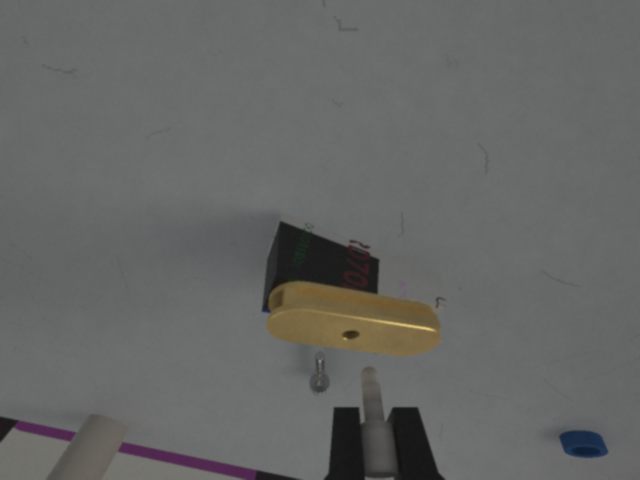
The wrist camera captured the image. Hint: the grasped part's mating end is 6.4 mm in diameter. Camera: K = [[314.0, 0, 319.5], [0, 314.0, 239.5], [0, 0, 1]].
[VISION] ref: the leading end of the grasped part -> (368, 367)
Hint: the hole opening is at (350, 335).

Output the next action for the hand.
Move the grasped part 5.1 mm left and 6.5 mm to the near side. Then push it straight in.
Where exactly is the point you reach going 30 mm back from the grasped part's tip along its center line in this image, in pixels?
(379, 466)
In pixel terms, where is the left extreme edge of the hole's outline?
(341, 336)
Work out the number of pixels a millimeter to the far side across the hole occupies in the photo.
1.3
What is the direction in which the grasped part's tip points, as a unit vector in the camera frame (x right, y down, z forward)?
[0.00, -0.69, 0.72]
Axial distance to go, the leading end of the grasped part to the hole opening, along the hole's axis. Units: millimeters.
10.0 mm
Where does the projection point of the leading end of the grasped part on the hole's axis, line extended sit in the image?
(353, 361)
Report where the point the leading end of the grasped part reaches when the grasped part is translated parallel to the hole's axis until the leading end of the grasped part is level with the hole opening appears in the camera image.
(364, 341)
